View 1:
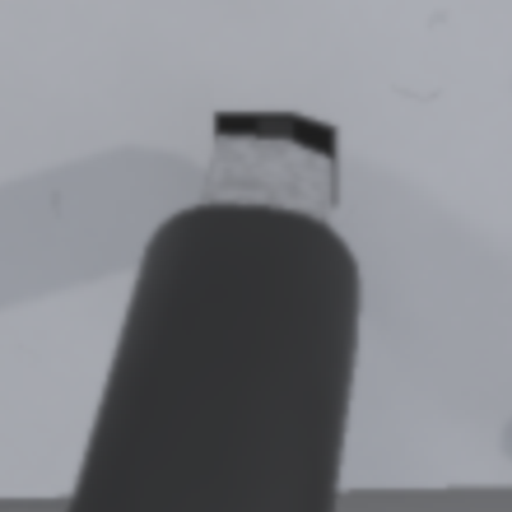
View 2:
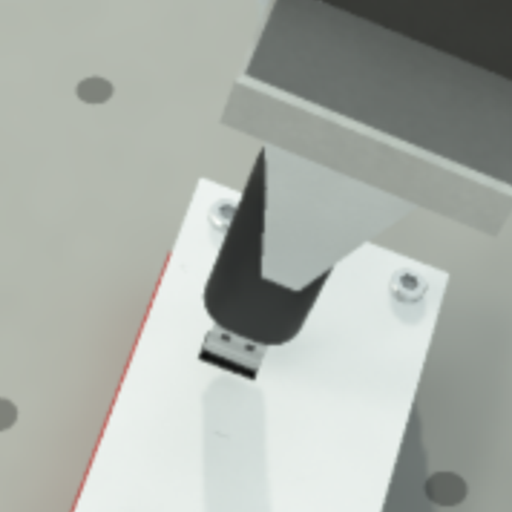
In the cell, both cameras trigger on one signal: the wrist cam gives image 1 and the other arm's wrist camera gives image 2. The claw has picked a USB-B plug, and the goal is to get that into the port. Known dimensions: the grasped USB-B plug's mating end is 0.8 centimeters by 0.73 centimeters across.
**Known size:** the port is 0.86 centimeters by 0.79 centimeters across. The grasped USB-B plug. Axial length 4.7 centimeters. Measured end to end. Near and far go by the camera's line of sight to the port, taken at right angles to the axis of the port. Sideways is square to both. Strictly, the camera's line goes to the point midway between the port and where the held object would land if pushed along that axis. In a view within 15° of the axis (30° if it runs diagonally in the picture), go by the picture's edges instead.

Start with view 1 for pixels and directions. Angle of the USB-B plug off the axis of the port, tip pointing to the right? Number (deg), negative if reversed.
+8
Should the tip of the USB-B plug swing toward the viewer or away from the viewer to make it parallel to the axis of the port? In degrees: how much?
1° toward
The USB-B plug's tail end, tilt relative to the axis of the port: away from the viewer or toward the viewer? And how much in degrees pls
1° toward
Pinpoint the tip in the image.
(274, 192)
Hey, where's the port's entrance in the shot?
(276, 168)
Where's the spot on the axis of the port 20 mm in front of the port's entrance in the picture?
(288, 354)
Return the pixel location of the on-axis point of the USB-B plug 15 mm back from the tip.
(245, 330)
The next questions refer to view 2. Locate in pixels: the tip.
(238, 338)
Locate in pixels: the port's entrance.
(233, 348)
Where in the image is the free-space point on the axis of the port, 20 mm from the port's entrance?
(271, 264)
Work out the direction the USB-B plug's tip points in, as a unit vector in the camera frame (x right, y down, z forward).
[-0.16, 0.32, 0.93]
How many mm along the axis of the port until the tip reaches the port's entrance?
3 mm
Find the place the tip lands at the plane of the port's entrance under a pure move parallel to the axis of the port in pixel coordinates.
(233, 349)
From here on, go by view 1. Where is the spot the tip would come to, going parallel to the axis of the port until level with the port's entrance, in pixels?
(273, 168)
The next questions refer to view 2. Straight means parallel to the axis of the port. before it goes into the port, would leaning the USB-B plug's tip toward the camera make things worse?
no
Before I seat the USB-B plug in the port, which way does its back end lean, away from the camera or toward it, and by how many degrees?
Toward the camera, by 8 degrees.
